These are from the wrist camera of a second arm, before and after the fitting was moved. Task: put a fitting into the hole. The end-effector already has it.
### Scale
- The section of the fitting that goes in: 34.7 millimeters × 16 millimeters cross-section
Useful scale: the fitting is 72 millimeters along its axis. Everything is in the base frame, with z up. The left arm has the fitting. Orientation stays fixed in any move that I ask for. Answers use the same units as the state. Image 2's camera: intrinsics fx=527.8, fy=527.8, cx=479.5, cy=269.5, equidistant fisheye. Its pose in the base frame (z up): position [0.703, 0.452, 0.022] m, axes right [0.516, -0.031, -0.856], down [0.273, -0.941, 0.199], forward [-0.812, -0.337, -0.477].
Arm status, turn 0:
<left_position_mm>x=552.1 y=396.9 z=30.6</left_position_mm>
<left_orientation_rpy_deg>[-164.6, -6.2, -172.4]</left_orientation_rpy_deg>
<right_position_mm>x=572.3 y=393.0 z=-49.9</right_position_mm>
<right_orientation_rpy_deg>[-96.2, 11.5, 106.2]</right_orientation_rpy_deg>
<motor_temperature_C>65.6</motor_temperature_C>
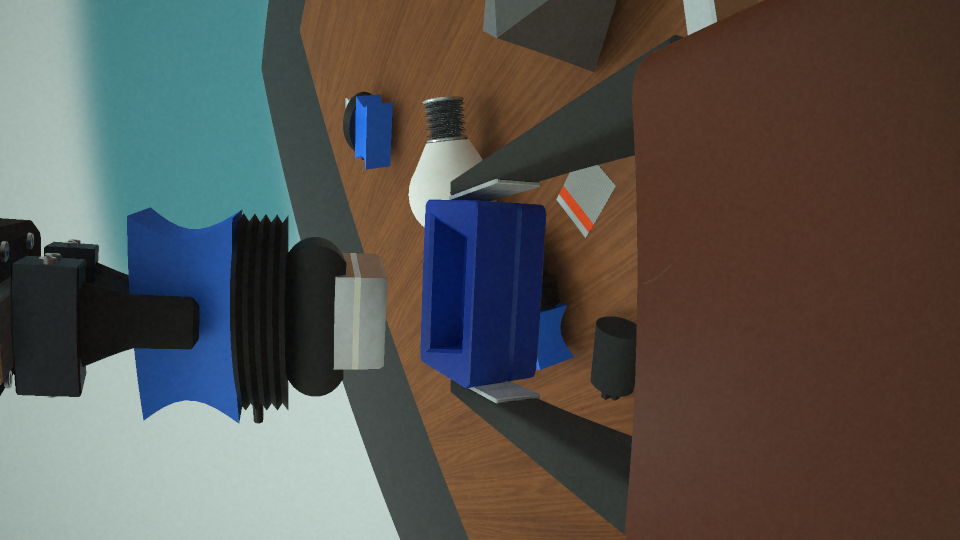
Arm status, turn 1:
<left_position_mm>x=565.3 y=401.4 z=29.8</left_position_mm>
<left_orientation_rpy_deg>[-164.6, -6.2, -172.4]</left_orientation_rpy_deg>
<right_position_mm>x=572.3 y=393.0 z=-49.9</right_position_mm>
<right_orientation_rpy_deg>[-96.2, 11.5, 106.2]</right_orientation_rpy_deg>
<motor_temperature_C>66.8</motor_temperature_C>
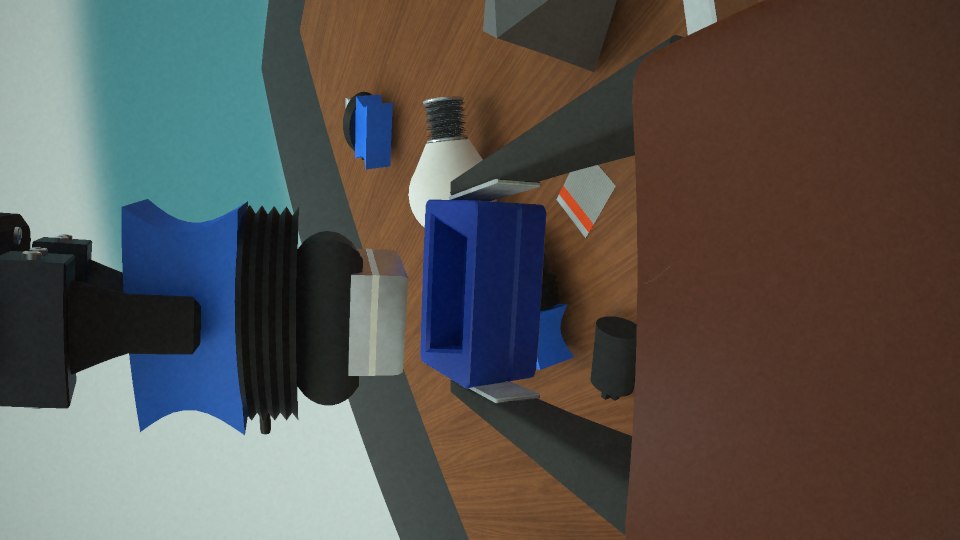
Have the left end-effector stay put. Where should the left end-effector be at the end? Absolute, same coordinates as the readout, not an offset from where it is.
x=565.3 y=401.4 z=29.8

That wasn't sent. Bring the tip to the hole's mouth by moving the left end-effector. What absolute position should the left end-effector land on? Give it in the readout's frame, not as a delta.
x=564.8 y=406.3 z=15.4
